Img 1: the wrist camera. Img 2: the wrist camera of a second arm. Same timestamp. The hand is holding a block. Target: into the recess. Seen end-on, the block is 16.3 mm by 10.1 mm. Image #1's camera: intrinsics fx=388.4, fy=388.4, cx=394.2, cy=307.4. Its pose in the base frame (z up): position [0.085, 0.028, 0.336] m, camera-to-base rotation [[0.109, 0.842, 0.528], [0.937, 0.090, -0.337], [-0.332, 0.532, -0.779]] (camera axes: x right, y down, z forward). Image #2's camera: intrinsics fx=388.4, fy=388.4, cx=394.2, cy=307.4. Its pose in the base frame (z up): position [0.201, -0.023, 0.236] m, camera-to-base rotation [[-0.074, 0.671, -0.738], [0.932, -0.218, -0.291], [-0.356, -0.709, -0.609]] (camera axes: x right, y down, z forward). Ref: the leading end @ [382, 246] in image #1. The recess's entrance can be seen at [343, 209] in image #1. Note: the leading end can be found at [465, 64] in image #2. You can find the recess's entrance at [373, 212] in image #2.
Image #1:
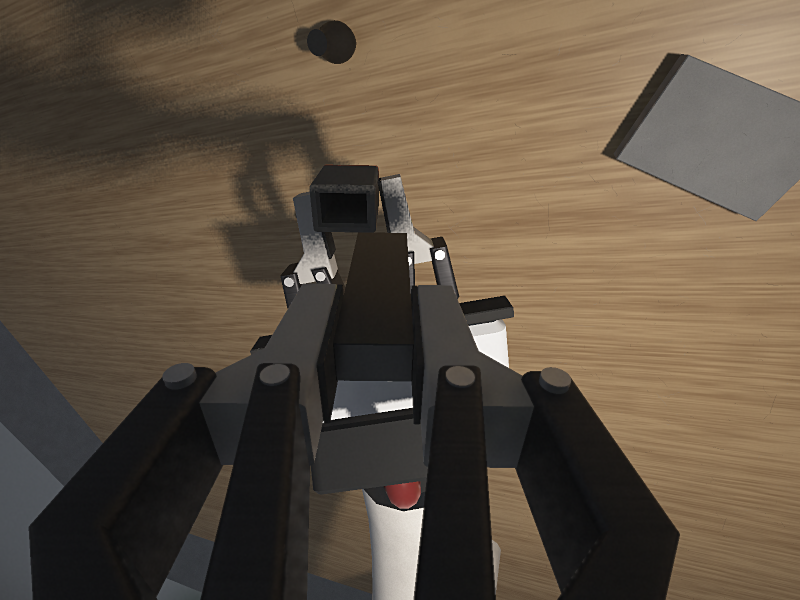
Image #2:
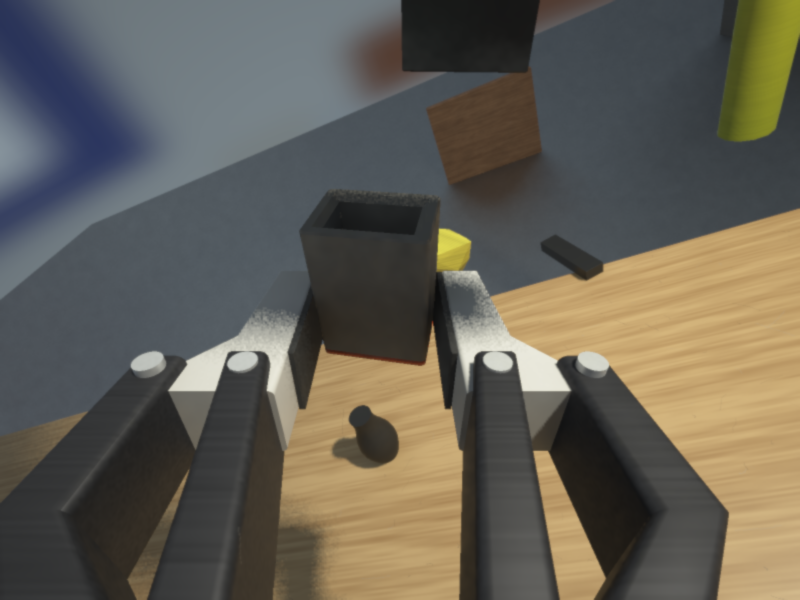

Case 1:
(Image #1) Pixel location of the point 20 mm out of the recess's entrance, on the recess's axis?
[336, 227]

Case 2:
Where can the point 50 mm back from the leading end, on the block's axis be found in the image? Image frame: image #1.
[376, 332]

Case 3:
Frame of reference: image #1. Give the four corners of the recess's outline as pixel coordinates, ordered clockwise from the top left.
[318, 193], [366, 194], [367, 224], [321, 223]

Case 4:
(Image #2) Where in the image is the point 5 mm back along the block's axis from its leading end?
[469, 20]

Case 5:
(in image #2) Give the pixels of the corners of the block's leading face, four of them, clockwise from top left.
[413, 57], [523, 58], [527, 73], [402, 72]

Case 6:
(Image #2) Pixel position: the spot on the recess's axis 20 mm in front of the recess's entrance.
[365, 103]

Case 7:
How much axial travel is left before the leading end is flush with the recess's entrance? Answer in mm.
26 mm

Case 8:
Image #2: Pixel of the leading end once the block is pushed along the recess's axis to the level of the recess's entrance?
[452, 228]

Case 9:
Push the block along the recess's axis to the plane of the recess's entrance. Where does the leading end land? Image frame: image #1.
[384, 220]

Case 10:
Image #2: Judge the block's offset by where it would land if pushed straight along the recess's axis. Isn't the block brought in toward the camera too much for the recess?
Yes

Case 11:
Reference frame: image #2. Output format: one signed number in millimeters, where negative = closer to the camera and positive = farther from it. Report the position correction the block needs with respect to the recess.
7

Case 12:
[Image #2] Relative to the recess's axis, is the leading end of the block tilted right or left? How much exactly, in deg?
0°

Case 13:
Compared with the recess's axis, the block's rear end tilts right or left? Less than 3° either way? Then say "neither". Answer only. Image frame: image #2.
neither

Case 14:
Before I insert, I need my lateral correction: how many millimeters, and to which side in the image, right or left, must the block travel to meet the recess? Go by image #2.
15 mm, left

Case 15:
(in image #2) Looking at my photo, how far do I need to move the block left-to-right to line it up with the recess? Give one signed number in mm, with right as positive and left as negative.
-15 mm
